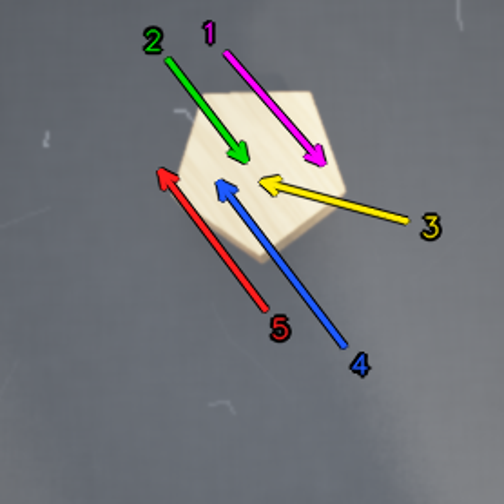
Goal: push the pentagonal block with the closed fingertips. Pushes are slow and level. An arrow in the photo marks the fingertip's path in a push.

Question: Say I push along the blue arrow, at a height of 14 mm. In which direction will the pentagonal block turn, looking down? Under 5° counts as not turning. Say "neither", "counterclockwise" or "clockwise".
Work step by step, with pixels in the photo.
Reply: The push goes from (344, 345) to (219, 183).
In the photo, it goes mostly up.
The center of mass is at (259, 175).
The push's line passes left of the center of mass.
Pushing up, left of the center of mass, turns it clockwise.
Answer: clockwise
